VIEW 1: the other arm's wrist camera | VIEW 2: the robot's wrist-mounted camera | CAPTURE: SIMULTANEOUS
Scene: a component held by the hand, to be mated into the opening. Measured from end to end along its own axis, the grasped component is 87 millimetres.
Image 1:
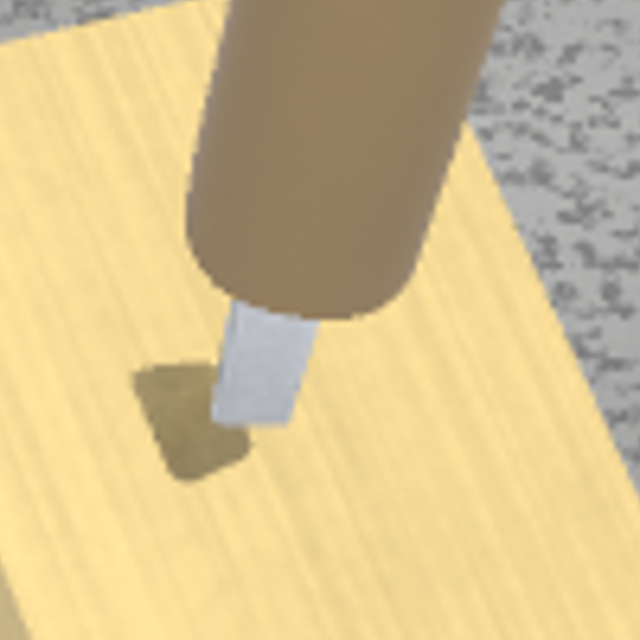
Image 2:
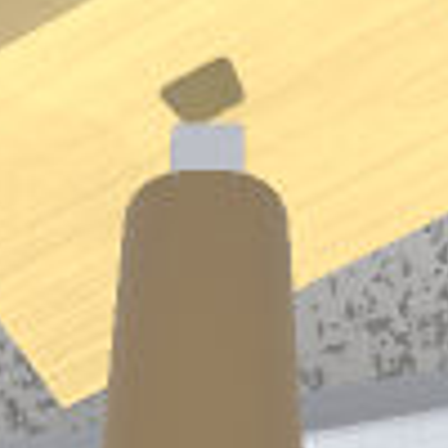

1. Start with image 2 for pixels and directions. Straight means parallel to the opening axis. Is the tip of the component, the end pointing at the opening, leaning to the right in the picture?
Yes
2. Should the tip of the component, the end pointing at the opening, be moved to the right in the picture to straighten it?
No
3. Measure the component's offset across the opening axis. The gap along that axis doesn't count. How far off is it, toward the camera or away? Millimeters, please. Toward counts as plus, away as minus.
-2 mm
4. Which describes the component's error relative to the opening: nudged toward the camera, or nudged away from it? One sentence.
It's nudged away from the camera.
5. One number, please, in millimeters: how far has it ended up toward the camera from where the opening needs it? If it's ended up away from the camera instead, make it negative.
-2 mm
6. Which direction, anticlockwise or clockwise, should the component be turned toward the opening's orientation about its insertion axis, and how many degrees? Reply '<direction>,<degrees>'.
anticlockwise,30
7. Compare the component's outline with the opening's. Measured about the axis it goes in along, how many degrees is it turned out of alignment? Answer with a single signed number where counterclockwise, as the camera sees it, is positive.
-30 degrees
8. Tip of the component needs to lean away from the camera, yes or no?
No
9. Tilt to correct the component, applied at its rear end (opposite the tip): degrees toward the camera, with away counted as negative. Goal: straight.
-4°
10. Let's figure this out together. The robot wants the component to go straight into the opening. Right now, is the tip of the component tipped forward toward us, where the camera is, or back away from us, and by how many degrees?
Back away from us, 4 degrees.
